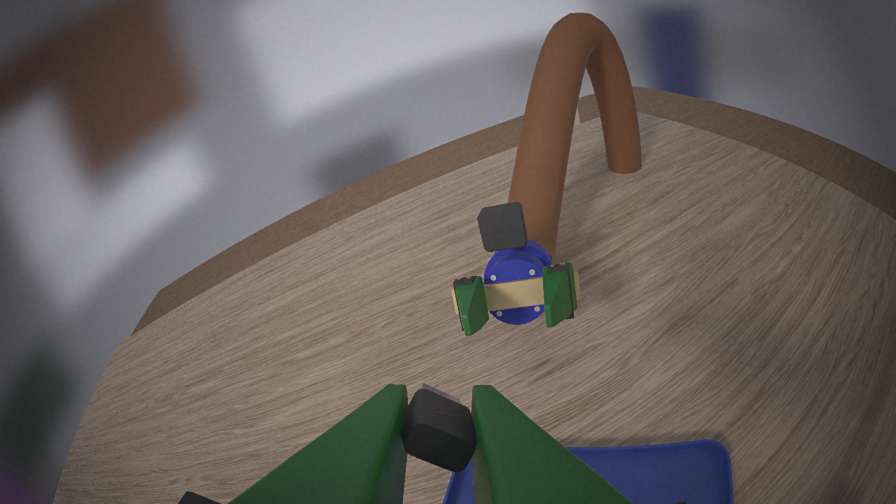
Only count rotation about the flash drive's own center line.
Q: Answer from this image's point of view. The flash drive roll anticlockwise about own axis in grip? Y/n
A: No
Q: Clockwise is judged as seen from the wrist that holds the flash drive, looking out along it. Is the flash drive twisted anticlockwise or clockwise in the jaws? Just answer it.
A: Clockwise
